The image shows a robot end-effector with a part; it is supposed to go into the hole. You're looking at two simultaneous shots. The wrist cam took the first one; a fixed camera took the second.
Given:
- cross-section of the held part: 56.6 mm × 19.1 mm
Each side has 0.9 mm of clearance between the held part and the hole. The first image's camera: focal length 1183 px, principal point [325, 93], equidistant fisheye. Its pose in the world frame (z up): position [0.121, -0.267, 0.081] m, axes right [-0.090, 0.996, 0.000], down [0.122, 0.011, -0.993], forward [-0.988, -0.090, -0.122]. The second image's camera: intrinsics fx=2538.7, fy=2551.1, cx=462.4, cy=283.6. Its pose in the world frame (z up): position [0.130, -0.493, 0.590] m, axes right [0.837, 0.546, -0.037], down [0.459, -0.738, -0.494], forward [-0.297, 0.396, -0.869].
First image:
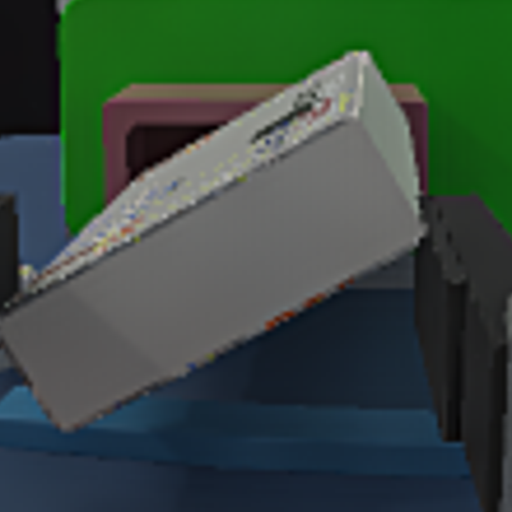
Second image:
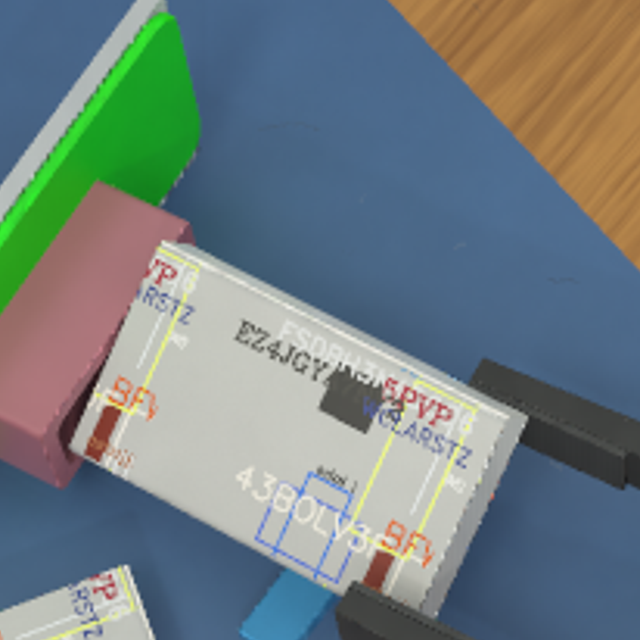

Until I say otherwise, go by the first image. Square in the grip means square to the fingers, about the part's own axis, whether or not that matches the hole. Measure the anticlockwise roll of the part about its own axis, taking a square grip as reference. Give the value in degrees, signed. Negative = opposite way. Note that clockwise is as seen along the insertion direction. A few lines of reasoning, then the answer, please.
Across its tip, its midline runs from [245, 113] to [292, 192]
Square in the fingers, that would run from [268, 107] to [269, 198]
So it's rolled about 30° anticlockwise
Answer: 30

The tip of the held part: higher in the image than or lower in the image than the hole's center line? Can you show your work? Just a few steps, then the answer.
Tip at [268, 153], hole at [264, 172]
Gap along the axis ≈ 1.0 mm
Pushed straight in, it lands at [268, 152]
Its miss has a component of 19.7 px toward the top of the picture
Scale that way ≈ 4.71 px/mm
Offset = 19.7 / 4.71 = 4.2 mm
Answer: Higher

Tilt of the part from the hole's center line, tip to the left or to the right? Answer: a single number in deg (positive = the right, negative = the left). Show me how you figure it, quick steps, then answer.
Tip at [268, 153]
50 mm back along its center line: [241, 204]
If it were straight, that would be at [250, 205]
The difference has a component of 9.1 px to the left
At about 6.0 px/mm, that's 9.1 / 6.0 = 1.5 mm
Its back end leans asin(1.5 / 50) = 2° that way, so its tip points to the right
Answer: 2

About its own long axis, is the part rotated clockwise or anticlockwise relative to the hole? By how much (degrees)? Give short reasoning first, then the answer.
Across its tip, its midline runs from [245, 113] to [292, 192]
Matched to the hole, that would run from [268, 107] to [269, 198]
So it's rolled about 30° anticlockwise
Answer: 30° anticlockwise

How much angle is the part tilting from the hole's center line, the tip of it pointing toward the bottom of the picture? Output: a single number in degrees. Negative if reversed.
0

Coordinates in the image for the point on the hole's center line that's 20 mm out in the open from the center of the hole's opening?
[257, 191]

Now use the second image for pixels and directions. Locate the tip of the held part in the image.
[129, 346]

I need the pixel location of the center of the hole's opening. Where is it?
[126, 356]

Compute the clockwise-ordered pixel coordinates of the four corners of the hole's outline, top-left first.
[182, 244], [193, 286], [70, 468], [55, 431]

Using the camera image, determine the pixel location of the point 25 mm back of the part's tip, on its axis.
[213, 390]

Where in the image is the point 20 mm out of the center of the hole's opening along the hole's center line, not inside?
[194, 389]

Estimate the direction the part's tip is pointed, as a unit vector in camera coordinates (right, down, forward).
[-0.86, -0.42, 0.28]

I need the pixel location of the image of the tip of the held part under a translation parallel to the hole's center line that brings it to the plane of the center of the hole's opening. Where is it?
[126, 345]
